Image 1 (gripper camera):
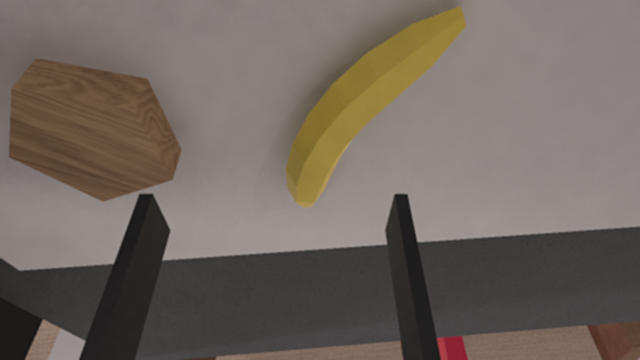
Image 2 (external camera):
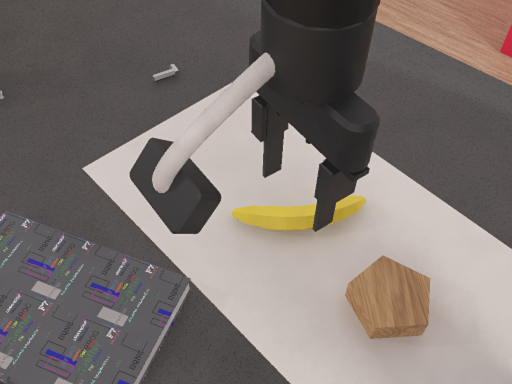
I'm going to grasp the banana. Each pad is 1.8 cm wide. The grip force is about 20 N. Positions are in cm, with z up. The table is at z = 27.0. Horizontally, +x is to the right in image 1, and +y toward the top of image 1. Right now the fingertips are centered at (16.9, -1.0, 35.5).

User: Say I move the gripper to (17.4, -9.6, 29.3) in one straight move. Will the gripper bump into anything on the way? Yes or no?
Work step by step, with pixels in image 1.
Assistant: Path of the gripper's tip: (276, 210) to (303, 212)
Height above the table: 8.5 cm to 2.3 cm
Nothing is in the way.
Answer: No

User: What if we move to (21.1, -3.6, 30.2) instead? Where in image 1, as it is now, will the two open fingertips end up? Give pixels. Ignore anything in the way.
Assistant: (308, 146) and (460, 146)

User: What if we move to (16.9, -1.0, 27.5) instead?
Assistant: (209, 57) and (365, 58)
